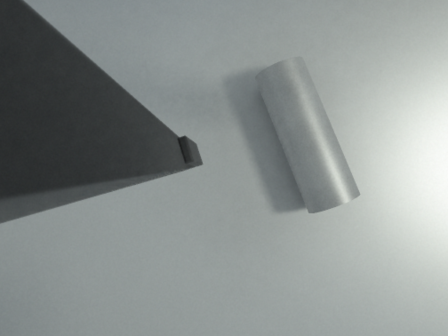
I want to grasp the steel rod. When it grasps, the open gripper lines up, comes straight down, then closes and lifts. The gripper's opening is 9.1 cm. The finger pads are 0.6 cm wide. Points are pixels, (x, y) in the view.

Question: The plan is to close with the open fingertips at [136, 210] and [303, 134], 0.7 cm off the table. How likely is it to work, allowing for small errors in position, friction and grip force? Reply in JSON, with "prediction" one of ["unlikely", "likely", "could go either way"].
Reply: {"prediction": "unlikely"}
